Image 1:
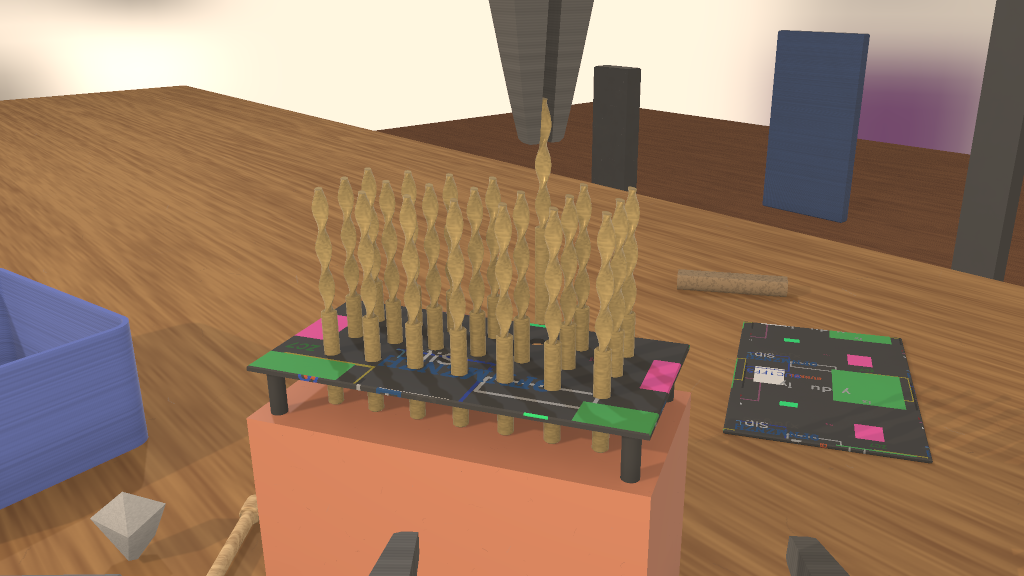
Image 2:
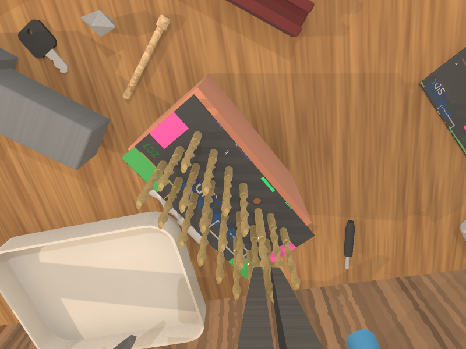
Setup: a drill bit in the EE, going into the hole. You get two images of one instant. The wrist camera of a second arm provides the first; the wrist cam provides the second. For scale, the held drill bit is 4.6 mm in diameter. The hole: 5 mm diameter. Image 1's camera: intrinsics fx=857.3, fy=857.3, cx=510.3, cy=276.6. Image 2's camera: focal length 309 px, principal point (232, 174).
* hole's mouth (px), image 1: (537, 341)
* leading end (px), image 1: (542, 322)
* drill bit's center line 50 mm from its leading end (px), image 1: (543, 154)
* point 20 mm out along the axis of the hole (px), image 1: (537, 278)
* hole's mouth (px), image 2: (257, 201)
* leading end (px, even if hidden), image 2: (258, 211)
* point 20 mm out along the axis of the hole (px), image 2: (259, 218)
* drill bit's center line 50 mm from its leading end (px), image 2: (265, 267)
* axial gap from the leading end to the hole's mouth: 7.0 mm
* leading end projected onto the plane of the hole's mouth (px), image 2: (257, 205)
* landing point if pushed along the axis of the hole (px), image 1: (542, 344)
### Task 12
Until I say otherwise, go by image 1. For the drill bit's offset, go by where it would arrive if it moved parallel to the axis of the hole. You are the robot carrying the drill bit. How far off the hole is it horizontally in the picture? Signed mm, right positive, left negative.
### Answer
+1.5 mm
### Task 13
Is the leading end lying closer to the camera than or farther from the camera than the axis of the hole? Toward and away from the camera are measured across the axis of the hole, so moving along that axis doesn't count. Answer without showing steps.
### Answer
closer
